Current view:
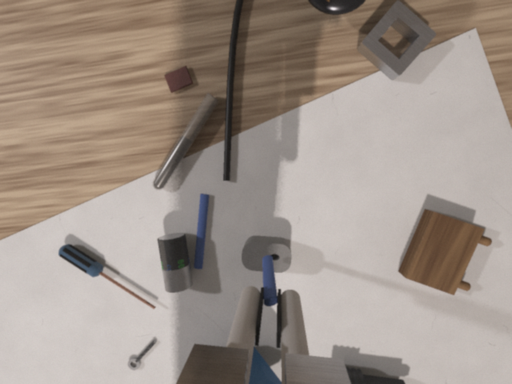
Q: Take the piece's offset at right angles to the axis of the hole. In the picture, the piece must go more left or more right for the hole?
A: More right
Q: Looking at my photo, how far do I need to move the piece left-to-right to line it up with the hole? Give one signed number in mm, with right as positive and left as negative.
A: +6.2 mm
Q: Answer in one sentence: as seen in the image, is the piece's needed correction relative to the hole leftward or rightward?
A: Its needed correction is rightward.
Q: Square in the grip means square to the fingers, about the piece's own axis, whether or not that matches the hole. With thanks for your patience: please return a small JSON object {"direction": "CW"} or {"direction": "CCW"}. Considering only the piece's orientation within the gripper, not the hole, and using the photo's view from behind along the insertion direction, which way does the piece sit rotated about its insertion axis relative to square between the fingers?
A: {"direction": "CCW"}
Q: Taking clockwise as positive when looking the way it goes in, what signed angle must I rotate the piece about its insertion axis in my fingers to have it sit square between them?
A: 18°
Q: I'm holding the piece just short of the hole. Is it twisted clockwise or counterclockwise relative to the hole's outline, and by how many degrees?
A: Counterclockwise, 18 degrees.
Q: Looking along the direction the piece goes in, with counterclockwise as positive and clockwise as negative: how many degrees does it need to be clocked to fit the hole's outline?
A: -18°
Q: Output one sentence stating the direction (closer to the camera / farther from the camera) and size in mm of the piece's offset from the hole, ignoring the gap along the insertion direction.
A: The piece is 2.5 mm closer to the camera.
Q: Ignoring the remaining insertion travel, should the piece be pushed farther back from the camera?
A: Yes.
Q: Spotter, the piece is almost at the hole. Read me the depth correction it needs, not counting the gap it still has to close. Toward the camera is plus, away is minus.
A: -2.5 mm
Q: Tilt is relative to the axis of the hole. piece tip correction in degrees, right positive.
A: 4
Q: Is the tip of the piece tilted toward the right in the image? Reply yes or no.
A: no
